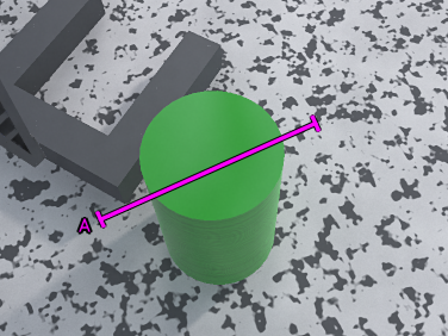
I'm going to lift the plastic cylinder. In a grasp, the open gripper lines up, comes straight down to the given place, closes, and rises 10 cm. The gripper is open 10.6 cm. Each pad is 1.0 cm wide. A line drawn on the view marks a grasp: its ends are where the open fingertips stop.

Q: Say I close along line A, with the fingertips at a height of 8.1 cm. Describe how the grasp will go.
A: It's held firmly, and lifts cleanly.
